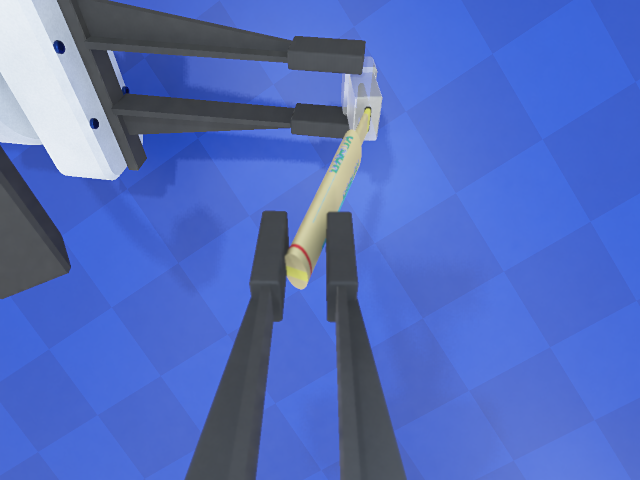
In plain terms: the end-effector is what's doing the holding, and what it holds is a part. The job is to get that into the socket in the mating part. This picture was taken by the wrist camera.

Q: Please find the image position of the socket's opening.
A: [366, 120]

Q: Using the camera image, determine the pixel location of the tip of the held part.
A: [367, 118]

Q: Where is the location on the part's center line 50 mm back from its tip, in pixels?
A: [321, 218]

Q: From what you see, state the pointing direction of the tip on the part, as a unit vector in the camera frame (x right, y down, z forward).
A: [0.36, -0.80, 0.48]

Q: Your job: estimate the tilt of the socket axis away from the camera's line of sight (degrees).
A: 32°

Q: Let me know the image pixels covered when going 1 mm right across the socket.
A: 2.6

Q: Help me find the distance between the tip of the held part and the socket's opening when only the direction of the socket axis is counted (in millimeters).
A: 1.3 mm

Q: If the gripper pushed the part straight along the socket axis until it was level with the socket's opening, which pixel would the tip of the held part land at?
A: [367, 116]

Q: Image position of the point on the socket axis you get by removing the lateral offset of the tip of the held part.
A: [367, 121]

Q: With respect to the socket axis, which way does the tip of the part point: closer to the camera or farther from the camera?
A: Closer

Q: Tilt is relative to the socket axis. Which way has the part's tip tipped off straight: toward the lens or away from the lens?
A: Toward the lens, by 3°.

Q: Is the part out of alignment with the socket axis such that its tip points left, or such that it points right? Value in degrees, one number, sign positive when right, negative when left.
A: 27

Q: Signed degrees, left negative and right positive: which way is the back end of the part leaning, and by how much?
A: -27°

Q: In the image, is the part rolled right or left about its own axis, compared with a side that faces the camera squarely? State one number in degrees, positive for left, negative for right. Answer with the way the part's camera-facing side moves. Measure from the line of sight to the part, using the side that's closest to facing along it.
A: 16

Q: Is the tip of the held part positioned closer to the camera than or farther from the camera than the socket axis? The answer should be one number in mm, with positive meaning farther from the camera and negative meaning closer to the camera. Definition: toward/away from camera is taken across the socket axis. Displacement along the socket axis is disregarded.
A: -1.4

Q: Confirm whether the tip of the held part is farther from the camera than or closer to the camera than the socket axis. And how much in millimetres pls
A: Closer, 1.4 mm
